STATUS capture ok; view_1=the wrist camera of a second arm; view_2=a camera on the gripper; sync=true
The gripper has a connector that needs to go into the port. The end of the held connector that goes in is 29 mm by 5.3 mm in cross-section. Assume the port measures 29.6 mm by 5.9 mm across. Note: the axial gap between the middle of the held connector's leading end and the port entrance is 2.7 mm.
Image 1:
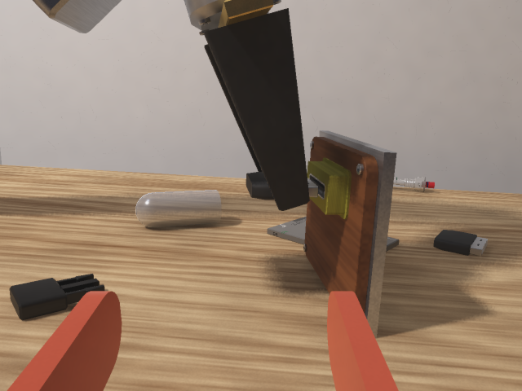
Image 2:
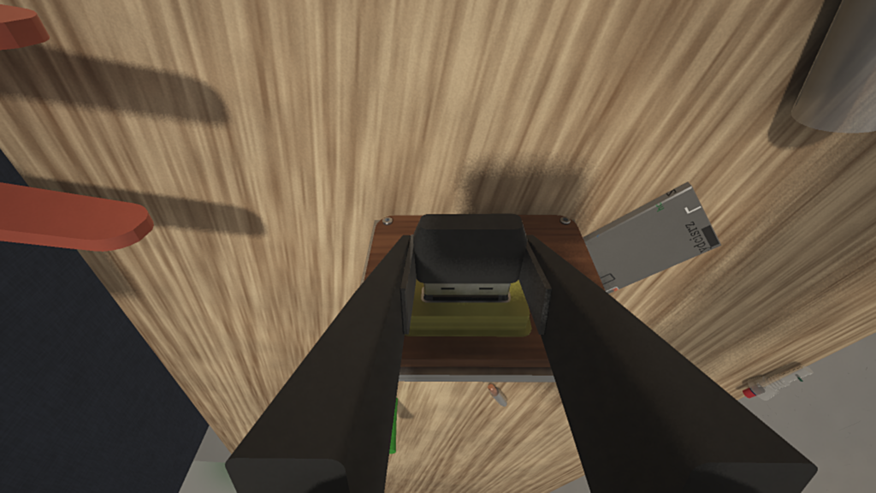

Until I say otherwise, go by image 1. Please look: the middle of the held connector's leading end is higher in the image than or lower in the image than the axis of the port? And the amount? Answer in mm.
0.0 mm
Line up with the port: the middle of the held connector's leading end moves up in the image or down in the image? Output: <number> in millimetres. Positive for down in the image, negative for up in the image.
0.0
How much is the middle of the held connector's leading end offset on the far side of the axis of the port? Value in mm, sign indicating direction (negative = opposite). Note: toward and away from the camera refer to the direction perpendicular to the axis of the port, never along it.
0.0
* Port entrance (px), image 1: [316, 185]
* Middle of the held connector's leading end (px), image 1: [311, 185]
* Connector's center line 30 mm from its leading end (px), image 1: [250, 184]
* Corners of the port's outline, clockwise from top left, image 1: [309, 174], [324, 186], [323, 198], [309, 185]
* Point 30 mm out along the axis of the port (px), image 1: [255, 184]
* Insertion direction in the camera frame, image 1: [0.99, 0.01, 0.13]
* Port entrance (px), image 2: [465, 294]
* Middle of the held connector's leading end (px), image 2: [466, 289]
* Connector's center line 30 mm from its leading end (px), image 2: [470, 223]
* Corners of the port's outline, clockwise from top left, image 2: [424, 287], [506, 287], [508, 300], [423, 300]
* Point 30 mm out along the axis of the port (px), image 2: [470, 230]
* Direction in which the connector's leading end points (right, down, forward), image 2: [0.01, 0.72, 0.70]
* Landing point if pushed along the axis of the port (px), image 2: [465, 294]
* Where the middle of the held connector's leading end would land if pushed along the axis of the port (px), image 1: [316, 185]
